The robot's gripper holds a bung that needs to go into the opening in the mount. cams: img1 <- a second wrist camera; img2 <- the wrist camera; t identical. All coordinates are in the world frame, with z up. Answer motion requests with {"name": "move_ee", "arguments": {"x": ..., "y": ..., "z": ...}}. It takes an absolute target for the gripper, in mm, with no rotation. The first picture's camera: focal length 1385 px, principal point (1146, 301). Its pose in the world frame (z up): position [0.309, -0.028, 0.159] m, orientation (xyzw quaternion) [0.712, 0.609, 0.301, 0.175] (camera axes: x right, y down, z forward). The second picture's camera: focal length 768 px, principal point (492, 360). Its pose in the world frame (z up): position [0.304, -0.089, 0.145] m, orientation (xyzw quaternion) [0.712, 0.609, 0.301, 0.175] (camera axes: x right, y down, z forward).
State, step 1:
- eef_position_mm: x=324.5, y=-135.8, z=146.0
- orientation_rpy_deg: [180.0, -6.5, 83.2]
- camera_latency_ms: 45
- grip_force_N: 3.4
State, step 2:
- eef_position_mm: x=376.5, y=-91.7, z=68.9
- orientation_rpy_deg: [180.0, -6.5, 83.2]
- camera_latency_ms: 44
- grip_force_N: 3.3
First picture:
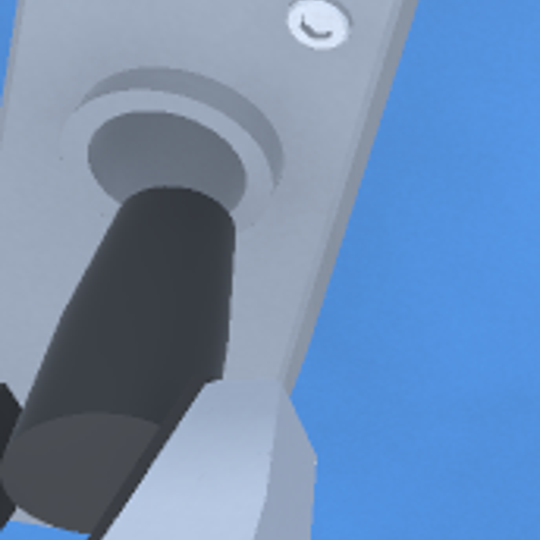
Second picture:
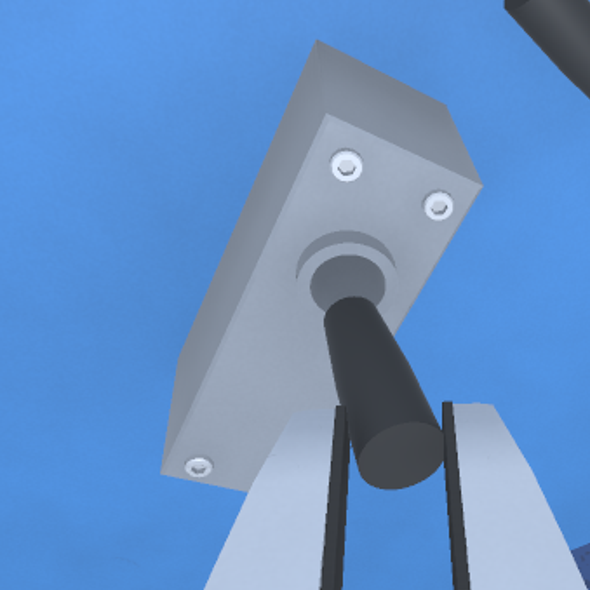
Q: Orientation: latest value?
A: [180.0, -6.5, 83.2]
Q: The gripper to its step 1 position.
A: {"name": "move_ee", "arguments": {"x": 324.5, "y": -135.8, "z": 146.0}}
